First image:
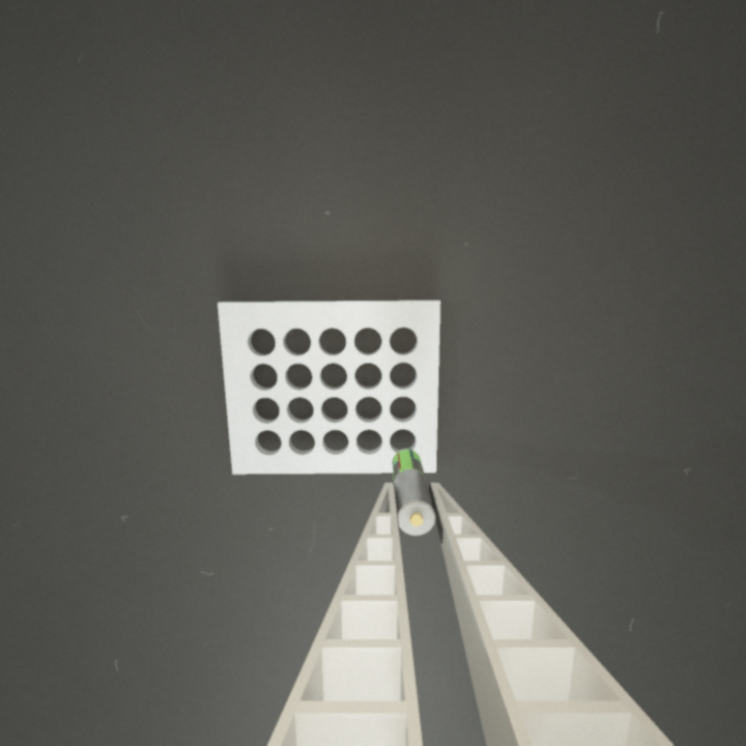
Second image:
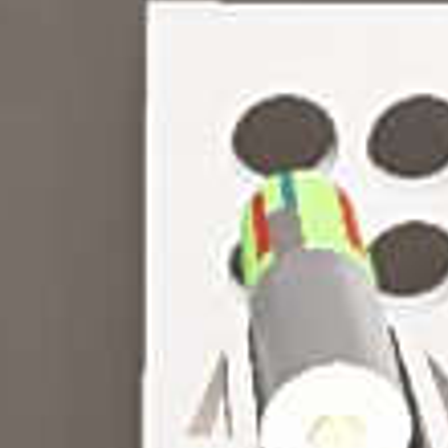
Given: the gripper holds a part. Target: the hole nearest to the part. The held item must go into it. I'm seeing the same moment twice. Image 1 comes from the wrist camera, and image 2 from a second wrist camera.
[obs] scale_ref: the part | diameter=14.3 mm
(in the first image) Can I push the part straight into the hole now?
Yes. It's lined up and straight, so push it straight in.
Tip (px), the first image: (406, 462)
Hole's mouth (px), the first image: (402, 441)
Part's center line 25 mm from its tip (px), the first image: (410, 486)
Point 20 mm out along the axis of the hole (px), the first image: (405, 456)
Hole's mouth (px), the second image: (284, 145)
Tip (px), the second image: (298, 224)
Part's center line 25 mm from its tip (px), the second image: (315, 316)
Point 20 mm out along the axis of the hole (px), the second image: (294, 202)
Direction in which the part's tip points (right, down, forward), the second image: [0.00, -0.21, 0.98]
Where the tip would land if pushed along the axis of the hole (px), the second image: (284, 145)
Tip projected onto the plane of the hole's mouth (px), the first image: (402, 441)
